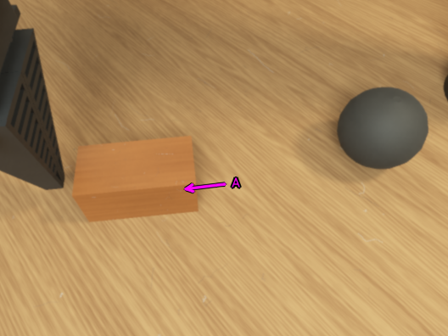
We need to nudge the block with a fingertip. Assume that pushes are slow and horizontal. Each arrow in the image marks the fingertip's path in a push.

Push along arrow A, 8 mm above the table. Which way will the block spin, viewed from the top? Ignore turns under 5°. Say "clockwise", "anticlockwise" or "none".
none
